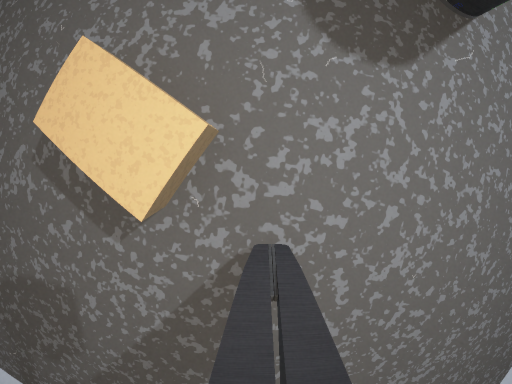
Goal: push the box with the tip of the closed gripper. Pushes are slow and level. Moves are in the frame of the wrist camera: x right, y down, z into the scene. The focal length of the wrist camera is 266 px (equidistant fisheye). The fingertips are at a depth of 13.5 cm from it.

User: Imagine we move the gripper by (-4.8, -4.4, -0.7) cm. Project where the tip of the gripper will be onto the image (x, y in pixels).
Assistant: (175, 160)

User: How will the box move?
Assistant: It slides along with almost no turn.

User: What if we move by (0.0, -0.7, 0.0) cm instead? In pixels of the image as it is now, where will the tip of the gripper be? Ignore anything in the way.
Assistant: (271, 232)

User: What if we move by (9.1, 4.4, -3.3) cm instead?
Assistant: (444, 330)

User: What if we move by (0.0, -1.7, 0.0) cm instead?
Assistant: (271, 214)
